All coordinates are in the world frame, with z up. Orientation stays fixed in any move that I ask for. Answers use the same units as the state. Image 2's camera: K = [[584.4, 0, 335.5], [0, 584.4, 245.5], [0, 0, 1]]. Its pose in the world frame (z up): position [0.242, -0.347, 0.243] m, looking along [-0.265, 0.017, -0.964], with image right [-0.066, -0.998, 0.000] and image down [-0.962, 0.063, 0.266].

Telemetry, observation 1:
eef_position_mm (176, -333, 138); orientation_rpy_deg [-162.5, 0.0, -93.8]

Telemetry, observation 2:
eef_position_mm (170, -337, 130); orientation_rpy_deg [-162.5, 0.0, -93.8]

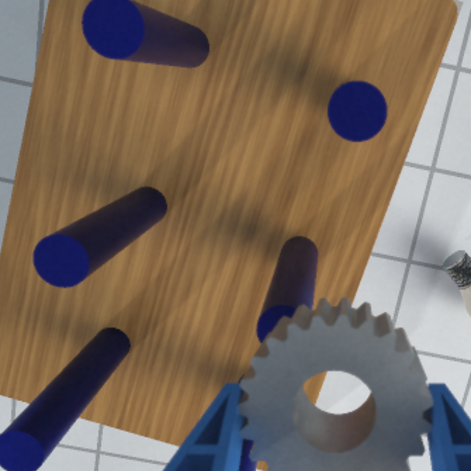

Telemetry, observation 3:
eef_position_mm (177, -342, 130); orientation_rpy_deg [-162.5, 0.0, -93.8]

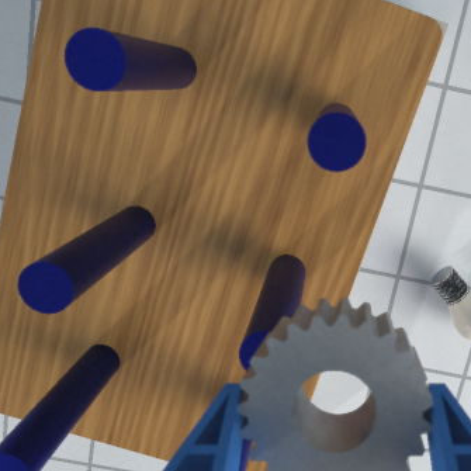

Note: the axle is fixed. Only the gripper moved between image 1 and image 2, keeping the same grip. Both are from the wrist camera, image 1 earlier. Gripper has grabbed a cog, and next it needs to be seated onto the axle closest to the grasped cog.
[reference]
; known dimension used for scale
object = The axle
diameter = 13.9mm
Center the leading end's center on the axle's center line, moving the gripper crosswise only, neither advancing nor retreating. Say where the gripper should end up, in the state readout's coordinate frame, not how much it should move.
(178, -323, 130)
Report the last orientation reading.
[-162.5, 0.0, -93.8]
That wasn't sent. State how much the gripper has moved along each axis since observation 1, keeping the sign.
(1, -9, -8)
